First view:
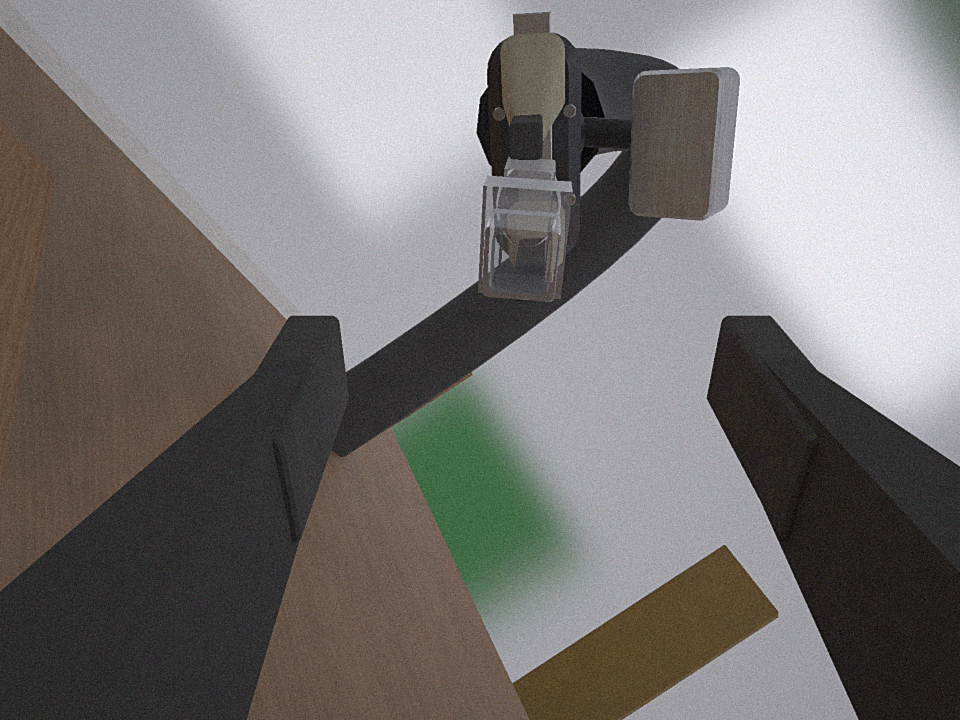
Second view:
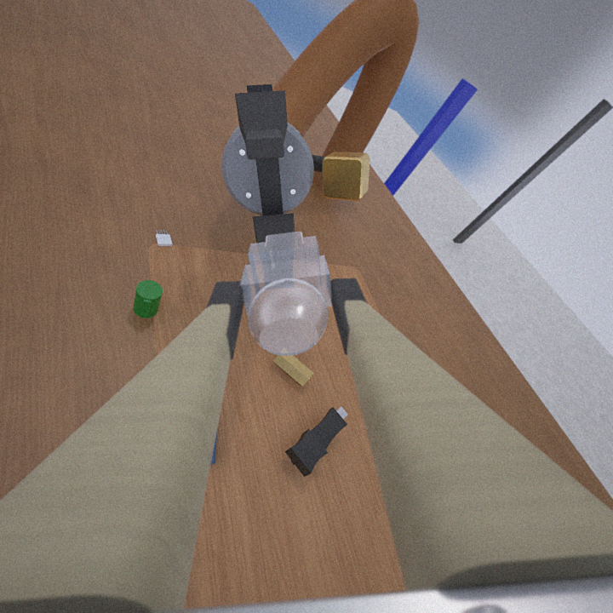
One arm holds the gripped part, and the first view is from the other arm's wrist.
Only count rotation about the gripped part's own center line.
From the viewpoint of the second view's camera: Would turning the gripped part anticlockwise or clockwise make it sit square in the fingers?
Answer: clockwise
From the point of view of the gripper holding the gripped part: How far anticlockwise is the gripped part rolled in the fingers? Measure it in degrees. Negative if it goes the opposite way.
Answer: 6
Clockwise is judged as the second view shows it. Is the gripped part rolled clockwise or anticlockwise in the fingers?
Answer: anticlockwise
